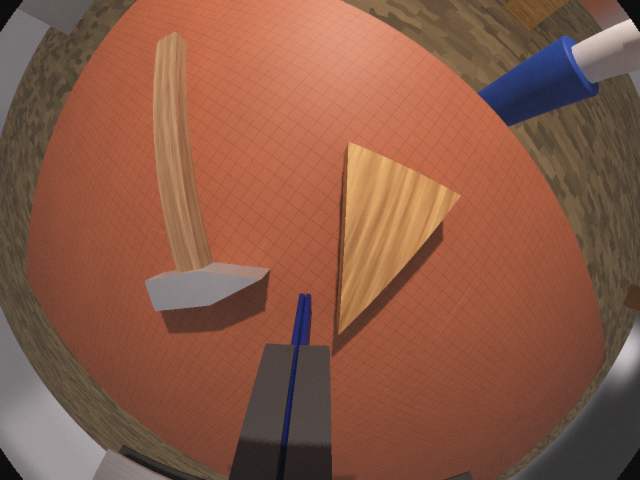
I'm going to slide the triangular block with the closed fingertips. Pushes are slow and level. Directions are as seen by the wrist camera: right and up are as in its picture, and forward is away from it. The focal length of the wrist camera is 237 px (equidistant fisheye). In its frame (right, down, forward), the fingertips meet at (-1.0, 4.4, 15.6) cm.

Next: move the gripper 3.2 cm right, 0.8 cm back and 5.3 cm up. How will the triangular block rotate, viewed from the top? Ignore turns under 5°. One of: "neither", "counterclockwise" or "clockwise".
neither

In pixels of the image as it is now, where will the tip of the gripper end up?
(354, 225)
